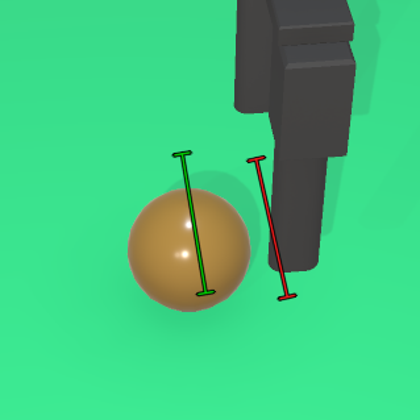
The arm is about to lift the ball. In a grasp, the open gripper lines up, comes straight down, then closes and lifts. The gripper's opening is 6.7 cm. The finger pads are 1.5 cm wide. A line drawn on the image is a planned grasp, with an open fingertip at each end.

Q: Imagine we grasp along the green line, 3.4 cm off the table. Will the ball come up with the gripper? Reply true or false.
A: false
